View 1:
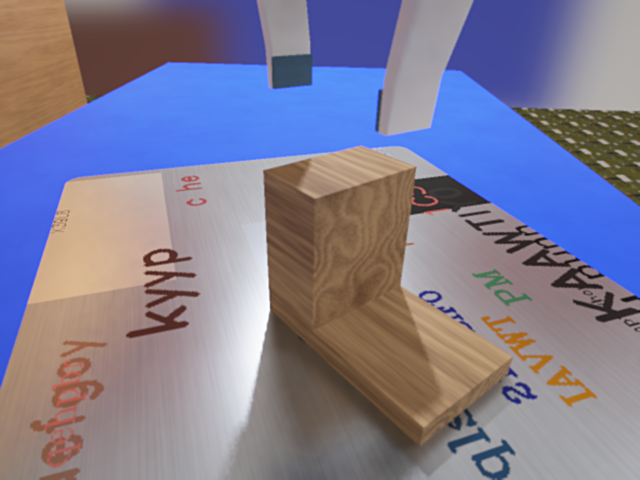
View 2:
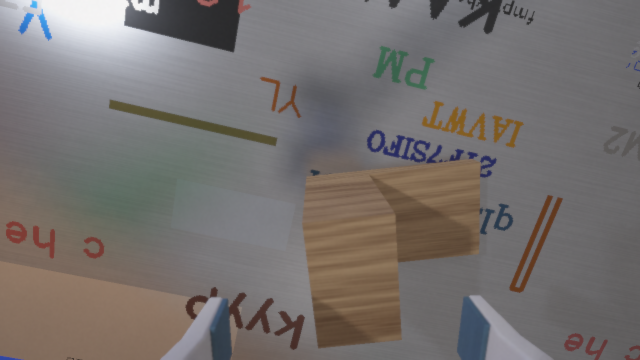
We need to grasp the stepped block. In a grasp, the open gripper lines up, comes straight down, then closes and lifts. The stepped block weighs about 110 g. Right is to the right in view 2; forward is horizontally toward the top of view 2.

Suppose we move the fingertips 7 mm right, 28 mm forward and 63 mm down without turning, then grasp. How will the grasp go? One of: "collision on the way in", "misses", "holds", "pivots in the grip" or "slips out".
holds
